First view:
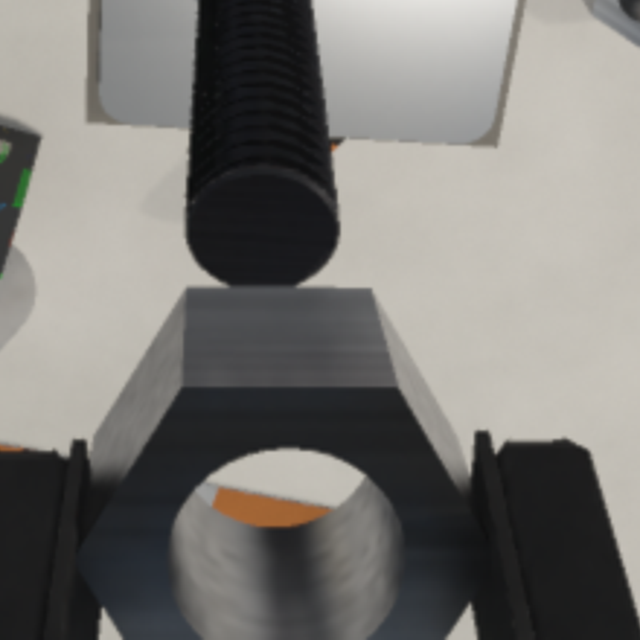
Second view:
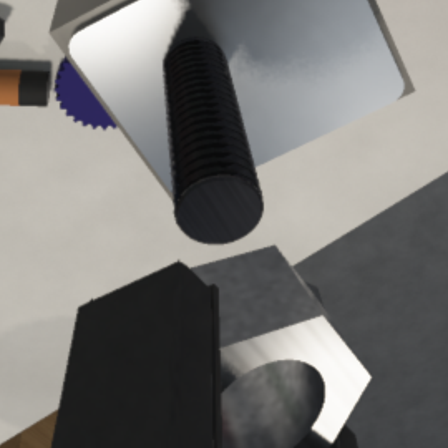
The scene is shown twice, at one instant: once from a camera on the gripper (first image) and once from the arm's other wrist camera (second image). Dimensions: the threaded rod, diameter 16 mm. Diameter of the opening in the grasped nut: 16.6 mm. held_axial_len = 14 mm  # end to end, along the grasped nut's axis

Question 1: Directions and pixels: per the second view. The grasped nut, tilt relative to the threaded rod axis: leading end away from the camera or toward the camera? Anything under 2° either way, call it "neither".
Away
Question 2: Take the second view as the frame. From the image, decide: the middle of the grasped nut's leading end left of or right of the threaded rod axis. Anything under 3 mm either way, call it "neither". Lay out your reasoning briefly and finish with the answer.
Leading end at x=227, y=329, threaded rod at x=220, y=213
Gap along the axis ≈ 20.8 mm
Pushed straight on, it lands at x=210, y=221
Its miss has a component of 10.4 px left
Scale that way ≈ 5.8 px/mm
Offset = 10.4 / 5.8 = 1.8 mm
So: neither
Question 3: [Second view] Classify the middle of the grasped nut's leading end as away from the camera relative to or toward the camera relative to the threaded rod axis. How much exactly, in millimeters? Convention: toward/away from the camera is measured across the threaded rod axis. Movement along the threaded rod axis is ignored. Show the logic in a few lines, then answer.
The second view: leading end at x=227, y=329, threaded rod at x=220, y=213
The first view: leading end at x=275, y=433, threaded rod at x=262, y=234
Let g be the gap along the axis, d the offset away from the second view's camera, and s the offset to the right in the second view
s ≈ -1.8 mm
In the second view it looks 15.6 mm out along the axis: 0.7 g + 0.71 d + 0.01 s = 15.6
In the first view it looks 0.6 mm across the axis (right is positive): 0.9 d + 0.44 s = 0.6
Solving: g = 20.7 mm, d = 1.5 mm
So: 1.5 mm away
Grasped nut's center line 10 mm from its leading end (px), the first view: x=283, y=522
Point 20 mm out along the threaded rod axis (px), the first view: x=267, y=404
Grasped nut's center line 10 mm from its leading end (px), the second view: x=255, y=389
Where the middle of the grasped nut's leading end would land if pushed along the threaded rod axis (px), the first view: x=269, y=252
